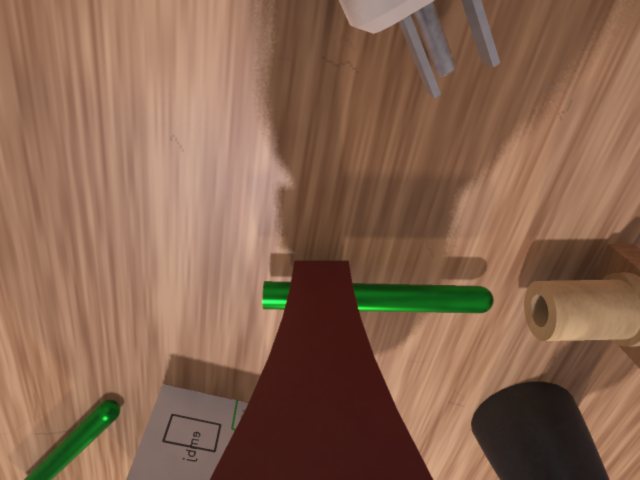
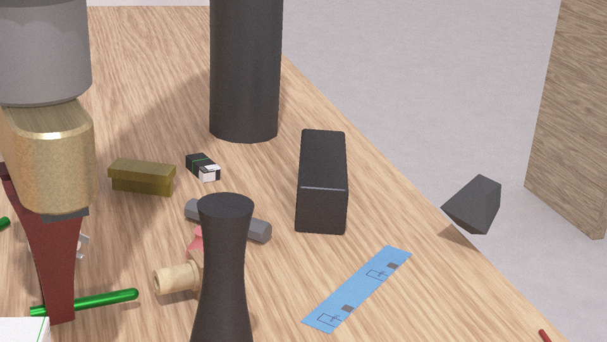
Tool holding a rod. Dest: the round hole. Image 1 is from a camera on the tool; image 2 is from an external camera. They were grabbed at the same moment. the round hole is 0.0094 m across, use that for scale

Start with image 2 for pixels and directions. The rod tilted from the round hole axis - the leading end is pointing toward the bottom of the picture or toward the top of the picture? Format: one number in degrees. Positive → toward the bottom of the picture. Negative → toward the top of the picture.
1
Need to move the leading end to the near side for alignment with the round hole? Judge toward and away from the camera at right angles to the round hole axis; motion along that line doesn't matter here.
Yes
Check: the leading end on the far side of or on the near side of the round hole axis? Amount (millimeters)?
Far side, 3.1 mm
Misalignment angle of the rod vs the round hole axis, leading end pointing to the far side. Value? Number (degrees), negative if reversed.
-2
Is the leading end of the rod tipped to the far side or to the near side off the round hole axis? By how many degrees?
Near side, 2 degrees
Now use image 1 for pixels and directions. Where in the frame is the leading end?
[492, 299]
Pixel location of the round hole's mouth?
[539, 310]
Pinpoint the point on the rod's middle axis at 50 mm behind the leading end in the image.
[326, 296]
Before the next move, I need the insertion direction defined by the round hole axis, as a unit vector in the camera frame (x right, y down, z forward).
[1.00, -0.01, 0.03]
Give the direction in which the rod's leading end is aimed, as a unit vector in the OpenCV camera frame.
[1.00, 0.03, 0.04]
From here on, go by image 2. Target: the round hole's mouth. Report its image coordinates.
[156, 282]
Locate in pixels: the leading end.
[138, 292]
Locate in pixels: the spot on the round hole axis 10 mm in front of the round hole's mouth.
[141, 285]
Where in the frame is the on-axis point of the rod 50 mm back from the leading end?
[60, 307]
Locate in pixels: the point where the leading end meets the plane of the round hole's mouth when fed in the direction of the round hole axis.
[156, 289]
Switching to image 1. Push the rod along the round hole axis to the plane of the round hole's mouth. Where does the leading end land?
[531, 299]
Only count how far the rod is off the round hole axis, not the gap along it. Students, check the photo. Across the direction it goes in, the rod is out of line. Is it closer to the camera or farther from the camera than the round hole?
Farther
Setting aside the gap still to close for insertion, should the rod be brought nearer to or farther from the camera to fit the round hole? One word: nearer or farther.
nearer
